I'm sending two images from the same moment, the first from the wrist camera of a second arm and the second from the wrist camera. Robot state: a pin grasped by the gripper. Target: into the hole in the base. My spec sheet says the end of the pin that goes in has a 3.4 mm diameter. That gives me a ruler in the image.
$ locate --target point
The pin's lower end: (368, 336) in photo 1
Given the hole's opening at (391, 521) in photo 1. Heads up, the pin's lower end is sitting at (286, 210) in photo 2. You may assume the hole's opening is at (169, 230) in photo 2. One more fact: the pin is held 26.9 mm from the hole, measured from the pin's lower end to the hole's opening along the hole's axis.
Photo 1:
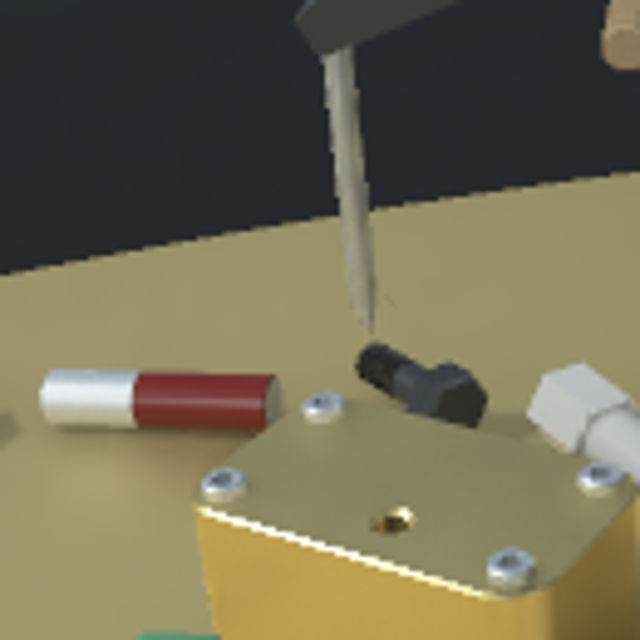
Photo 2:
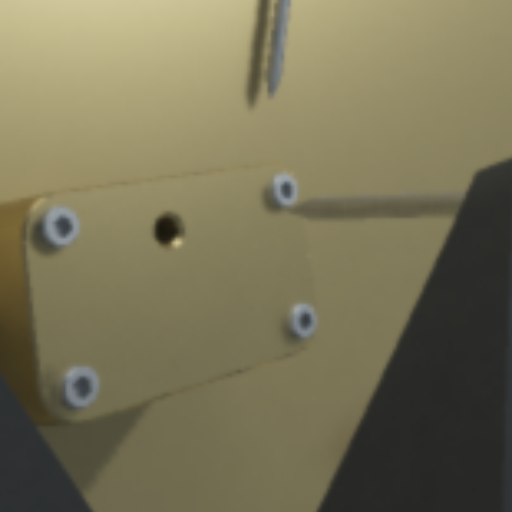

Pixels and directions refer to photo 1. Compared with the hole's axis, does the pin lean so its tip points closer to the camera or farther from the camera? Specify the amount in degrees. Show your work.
If it were straight, the pin would be seen about 63° from end-on
It's seen about 71° from end-on
Its back end leans 71 - 63 = 8° farther from the camera, so its tip points closer to the camera
So: 8° closer
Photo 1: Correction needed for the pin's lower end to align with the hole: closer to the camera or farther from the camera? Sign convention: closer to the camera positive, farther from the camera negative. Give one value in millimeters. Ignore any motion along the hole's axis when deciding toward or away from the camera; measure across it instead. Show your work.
Photo 1: tip at (368, 336), hole at (391, 521)
Photo 2: tip at (286, 210), hole at (169, 230)
Let g be the gap along the axis, d the offset away from photo 1's camera, and s the offset to the right in photo 1
s ≈ -0.6 mm
In photo 1 it looks 22.9 mm out along the axis: 0.84 g + 0.54 d = 22.9
In photo 2 it looks -0.1 mm across the axis (down is positive): 0.8 d + 0.61 s = -0.1
Solving: g = 27.0 mm, d = 0.3 mm
So: +0.3
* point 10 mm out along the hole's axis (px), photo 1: (385, 455)
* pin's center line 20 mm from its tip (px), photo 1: (350, 179)
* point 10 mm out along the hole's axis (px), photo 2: (209, 223)
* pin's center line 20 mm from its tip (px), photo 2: (392, 206)
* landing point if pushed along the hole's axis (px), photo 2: (172, 229)
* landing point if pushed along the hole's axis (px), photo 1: (386, 520)
